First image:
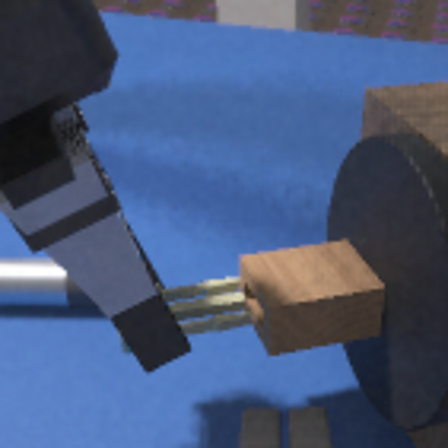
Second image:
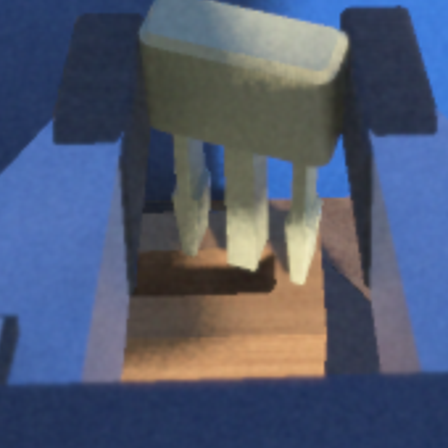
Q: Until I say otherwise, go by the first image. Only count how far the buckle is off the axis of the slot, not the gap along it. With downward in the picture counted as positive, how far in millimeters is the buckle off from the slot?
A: -2.0 mm
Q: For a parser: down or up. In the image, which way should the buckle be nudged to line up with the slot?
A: down
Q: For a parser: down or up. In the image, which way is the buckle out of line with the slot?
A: up
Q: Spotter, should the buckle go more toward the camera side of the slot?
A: Yes
